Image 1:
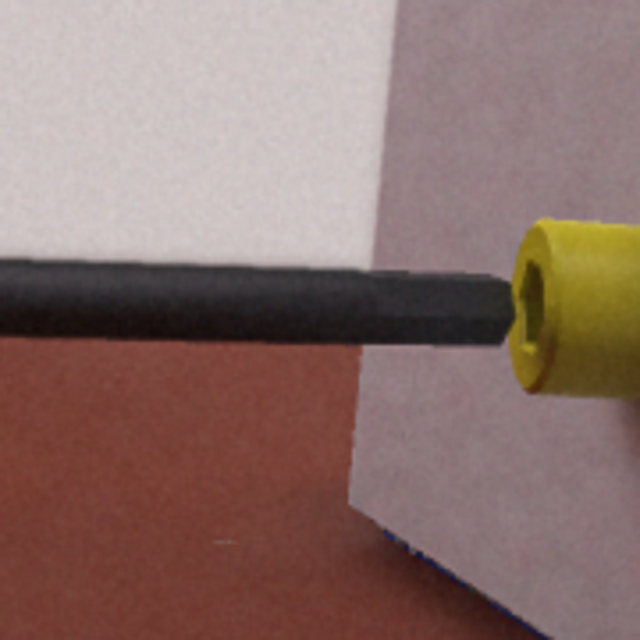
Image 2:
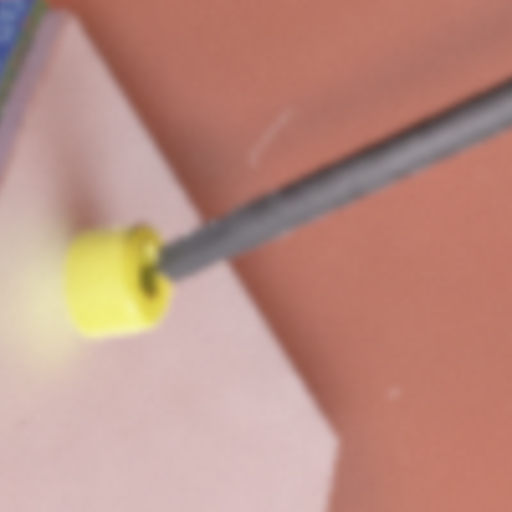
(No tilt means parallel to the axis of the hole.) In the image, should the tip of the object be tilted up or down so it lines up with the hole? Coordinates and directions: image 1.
down

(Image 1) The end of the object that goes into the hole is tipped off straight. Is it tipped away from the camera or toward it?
away

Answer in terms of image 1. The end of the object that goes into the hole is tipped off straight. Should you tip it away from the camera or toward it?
toward
